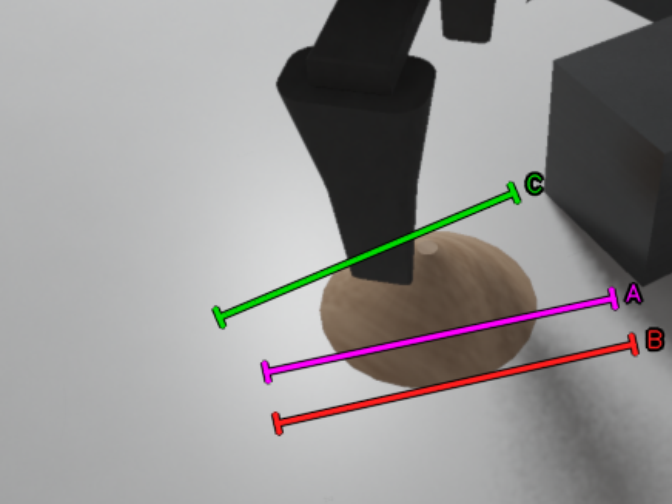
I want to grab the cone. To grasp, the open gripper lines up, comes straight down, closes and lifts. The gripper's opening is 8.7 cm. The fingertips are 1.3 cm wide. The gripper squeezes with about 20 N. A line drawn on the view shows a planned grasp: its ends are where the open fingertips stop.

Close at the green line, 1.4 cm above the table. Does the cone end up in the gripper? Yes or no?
No
